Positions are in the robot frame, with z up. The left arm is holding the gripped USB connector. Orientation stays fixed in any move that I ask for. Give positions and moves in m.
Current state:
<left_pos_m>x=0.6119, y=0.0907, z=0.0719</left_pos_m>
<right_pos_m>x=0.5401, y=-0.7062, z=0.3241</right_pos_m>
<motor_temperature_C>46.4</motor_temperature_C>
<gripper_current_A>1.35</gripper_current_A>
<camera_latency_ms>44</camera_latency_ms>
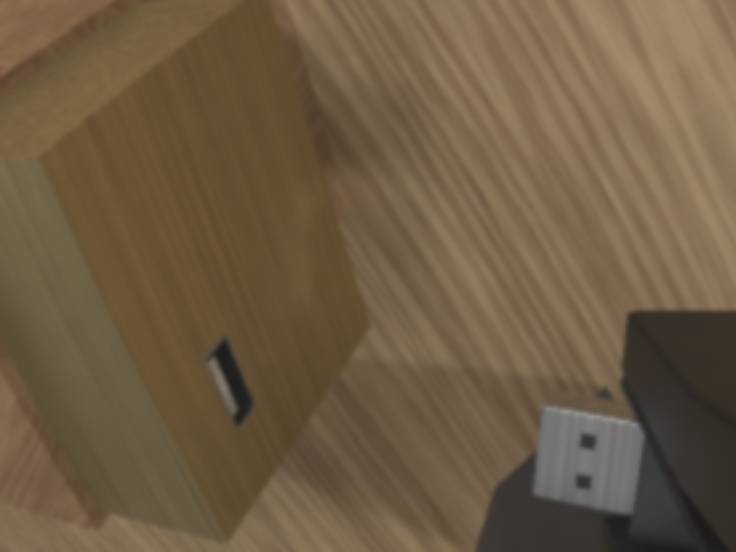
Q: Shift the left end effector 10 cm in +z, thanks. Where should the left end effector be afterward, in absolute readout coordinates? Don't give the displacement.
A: x=0.6119, y=0.0907, z=0.1719
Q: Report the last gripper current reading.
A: 1.35 A
